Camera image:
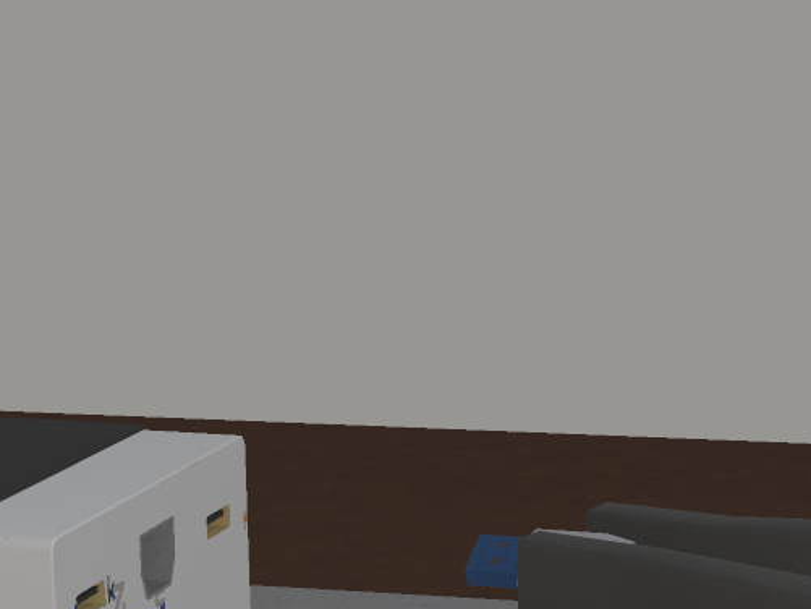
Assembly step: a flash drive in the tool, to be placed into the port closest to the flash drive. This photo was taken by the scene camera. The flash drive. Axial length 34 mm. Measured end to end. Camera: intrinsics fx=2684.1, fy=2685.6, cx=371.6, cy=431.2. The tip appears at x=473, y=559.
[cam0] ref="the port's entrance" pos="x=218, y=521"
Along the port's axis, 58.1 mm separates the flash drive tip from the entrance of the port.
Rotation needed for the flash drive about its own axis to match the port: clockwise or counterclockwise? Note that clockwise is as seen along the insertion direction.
Clockwise
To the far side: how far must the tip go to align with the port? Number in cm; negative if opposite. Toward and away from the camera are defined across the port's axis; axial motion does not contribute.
-0.23
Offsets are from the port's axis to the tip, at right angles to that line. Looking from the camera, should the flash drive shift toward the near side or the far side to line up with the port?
Near side
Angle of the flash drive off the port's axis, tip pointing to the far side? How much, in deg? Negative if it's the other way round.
0
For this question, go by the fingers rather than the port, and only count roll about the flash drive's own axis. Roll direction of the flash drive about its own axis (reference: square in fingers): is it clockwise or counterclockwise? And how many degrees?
Counterclockwise, 24 degrees
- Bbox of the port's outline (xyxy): [206, 503, 230, 540]
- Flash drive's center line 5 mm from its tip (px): x=496, y=561
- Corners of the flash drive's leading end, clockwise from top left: x=479, y=533, x=482, y=550, x=467, y=585, x=464, y=569
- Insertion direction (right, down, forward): [-0.94, -0.05, 0.34]
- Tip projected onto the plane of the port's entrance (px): x=221, y=541
